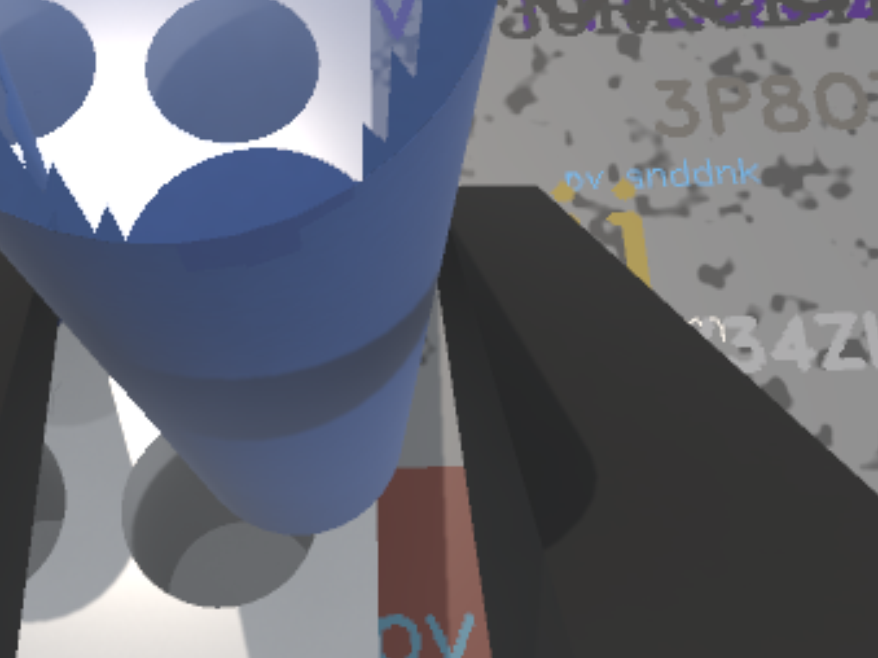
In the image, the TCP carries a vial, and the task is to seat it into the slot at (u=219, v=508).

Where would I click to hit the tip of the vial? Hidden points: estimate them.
[297, 429]
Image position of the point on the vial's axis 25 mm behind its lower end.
[287, 391]
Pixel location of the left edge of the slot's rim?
[122, 526]
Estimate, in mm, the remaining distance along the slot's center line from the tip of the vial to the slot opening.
Can't tell exactly from nearly end-on: probably 9 to 29 mm. A look from the side would help.
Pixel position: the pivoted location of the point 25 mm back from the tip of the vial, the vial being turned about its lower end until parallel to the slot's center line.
[290, 351]
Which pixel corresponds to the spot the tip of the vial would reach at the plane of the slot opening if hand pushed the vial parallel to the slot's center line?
[301, 472]
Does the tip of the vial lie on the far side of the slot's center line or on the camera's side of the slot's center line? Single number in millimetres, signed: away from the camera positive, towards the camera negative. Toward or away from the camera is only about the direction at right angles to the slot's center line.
+2.5
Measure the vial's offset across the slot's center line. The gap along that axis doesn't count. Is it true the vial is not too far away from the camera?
No
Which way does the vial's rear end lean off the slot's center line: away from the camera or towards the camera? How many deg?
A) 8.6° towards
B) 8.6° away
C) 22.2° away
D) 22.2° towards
A
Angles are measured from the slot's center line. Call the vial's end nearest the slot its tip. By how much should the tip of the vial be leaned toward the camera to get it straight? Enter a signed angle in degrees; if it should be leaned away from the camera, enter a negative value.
8.6°
